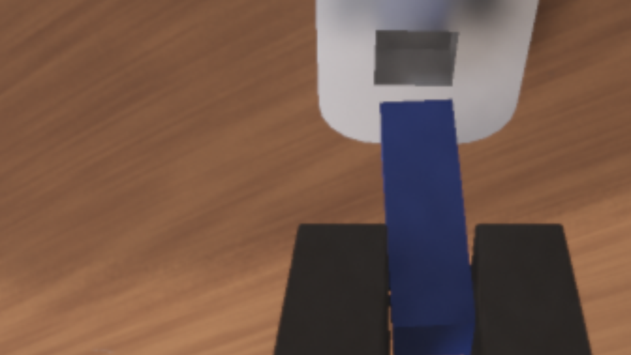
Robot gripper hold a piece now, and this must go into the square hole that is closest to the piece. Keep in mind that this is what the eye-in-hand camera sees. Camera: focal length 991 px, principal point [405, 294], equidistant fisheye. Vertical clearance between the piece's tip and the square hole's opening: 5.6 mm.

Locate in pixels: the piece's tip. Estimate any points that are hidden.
[415, 122]

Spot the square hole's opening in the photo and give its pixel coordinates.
[415, 59]

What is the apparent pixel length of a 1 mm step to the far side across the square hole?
6.3

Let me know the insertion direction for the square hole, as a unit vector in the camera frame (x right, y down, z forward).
[-0.02, -0.87, 0.50]

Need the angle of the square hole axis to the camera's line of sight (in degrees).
47 degrees

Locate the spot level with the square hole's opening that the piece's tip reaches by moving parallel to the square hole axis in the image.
[414, 84]

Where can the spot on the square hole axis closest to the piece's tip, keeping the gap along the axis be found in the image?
[416, 97]

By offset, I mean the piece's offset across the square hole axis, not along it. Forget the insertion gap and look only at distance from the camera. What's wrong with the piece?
Too far from the camera.

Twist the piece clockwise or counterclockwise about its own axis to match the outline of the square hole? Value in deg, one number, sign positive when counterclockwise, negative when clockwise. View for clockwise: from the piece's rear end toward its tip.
-3

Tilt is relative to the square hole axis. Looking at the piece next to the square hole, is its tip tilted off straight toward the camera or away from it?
Its tip is tilted off toward the camera.

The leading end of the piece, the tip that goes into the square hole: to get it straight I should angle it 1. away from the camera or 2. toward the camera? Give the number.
1

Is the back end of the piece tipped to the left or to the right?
right

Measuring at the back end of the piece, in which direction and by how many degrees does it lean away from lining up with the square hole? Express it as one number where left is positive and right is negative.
-2°

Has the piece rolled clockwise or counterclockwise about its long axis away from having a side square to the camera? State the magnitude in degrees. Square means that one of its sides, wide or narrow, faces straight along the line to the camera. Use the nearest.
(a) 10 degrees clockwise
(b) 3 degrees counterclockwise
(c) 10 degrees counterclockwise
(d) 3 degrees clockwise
d
